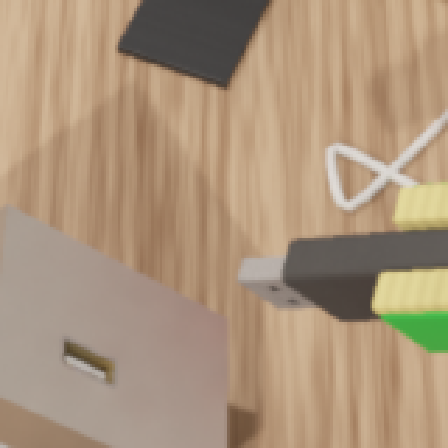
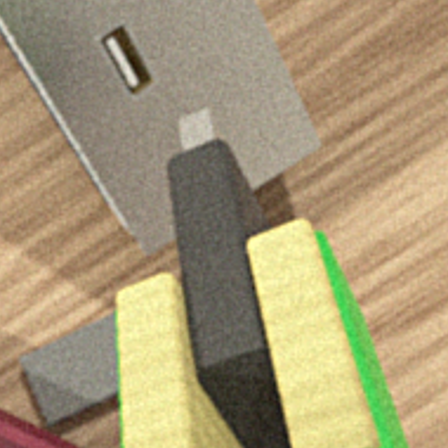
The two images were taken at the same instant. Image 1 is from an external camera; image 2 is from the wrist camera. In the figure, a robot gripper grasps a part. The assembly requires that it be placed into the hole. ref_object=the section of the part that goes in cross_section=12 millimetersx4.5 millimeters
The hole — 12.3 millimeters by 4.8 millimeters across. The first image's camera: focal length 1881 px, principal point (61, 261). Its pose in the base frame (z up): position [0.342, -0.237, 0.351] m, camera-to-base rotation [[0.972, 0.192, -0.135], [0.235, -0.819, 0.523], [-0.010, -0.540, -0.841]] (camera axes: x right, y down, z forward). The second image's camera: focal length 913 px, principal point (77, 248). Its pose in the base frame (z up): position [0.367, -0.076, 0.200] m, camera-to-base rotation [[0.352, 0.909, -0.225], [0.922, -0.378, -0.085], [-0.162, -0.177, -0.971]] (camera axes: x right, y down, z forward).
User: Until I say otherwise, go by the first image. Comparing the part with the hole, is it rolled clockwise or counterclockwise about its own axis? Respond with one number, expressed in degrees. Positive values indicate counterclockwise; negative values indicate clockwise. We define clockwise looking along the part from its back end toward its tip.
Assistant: 0
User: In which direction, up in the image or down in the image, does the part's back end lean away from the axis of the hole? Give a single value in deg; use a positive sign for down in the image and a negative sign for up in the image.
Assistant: 18
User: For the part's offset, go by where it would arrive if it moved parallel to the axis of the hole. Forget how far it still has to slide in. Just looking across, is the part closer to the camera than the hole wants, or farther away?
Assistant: farther away
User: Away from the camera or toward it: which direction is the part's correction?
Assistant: Toward the camera.
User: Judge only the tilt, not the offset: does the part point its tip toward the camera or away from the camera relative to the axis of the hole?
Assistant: away
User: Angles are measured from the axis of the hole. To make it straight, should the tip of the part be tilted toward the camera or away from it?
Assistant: The tip should be tilted 6° toward the camera.
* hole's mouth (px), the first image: (89, 362)
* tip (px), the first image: (260, 284)
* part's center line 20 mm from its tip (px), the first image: (354, 279)
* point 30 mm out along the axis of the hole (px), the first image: (201, 302)
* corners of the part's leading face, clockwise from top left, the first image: (242, 257), (284, 286), (278, 310), (235, 281)
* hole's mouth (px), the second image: (127, 60)
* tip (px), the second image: (210, 146)
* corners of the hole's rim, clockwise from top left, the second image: (99, 38), (123, 23), (155, 82), (132, 96)
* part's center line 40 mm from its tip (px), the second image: (254, 363)
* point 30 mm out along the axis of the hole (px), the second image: (180, 106)
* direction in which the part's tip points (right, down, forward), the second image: [0.00, -0.64, 0.77]
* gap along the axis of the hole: 42.5 mm
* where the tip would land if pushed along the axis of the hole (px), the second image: (130, 72)
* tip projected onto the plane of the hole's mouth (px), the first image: (97, 369)
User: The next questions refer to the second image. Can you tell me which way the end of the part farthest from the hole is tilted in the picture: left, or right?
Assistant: Left
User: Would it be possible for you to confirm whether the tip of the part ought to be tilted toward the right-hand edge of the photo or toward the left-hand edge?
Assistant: It ought to be tilted toward the left-hand edge.
